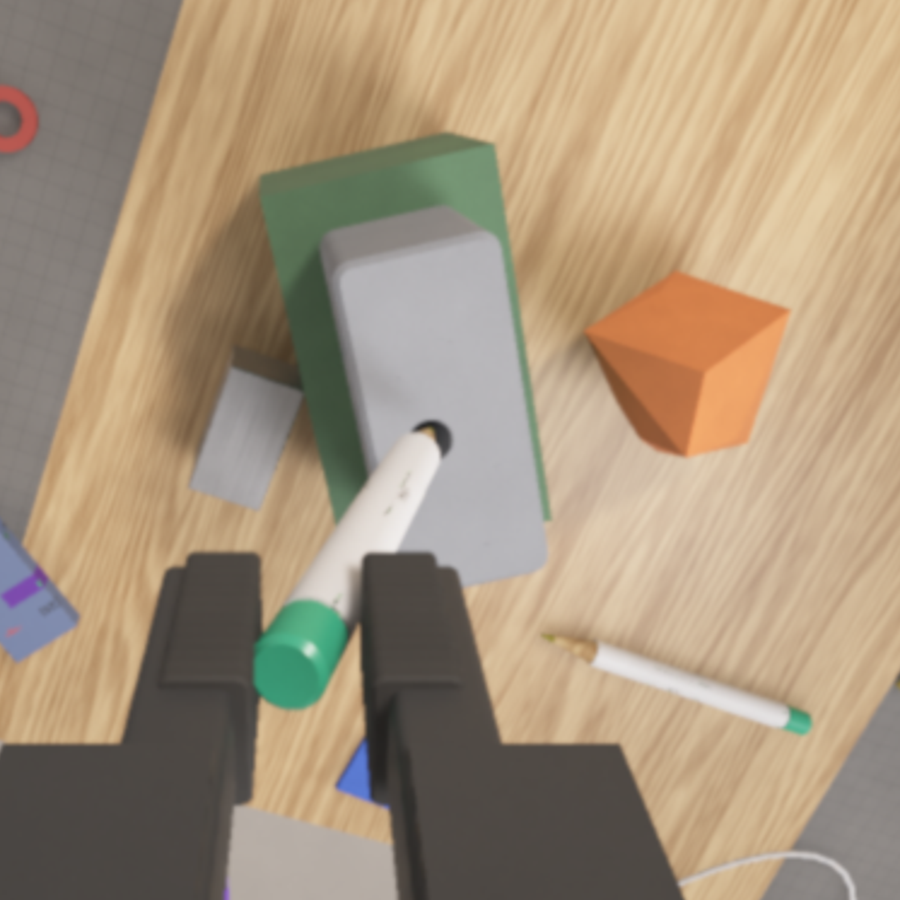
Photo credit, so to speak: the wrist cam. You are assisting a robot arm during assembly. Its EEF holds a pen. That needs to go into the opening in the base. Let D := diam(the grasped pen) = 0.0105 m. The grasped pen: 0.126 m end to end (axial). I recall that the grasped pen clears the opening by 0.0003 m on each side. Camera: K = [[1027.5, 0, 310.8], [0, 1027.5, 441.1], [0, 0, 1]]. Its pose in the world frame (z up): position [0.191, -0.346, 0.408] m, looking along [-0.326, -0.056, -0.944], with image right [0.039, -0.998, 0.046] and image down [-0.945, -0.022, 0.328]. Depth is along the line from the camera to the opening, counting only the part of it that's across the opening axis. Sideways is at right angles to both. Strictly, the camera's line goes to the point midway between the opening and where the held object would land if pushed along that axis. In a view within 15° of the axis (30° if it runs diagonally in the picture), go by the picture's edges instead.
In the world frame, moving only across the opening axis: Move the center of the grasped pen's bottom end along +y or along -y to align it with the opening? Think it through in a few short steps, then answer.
Move right ≈ -1.1 mm, along [0.48, -0.88, 0.00]
Move to the far side ≈ 5.0 mm, along [-0.88, -0.48, 0.00]
y: -1.1 × -0.88 + 5.0 × -0.48 = -1.4 mm
So: -y

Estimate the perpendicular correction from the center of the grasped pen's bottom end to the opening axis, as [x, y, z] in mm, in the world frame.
[-5.0, -1.4, 0.0]

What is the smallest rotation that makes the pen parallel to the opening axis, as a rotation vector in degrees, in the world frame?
[17, -3, 0]

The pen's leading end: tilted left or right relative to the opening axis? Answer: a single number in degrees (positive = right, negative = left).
13

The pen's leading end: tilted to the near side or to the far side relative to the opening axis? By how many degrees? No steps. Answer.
11° to the far side

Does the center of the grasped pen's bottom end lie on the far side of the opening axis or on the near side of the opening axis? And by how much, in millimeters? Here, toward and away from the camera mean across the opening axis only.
5.0 mm to the near side

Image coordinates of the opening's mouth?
(430, 441)

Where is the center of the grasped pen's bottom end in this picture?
(430, 430)

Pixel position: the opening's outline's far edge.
(439, 460)

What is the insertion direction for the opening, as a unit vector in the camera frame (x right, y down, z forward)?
[-0.05, -0.33, 0.94]

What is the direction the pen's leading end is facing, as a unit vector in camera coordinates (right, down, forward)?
[0.25, -0.25, 0.94]

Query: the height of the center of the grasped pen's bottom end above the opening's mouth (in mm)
6.3

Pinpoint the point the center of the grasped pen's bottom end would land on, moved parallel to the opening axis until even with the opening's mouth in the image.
(426, 421)

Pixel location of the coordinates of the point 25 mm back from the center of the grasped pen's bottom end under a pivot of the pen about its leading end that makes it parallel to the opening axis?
(448, 467)

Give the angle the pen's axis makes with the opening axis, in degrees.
18
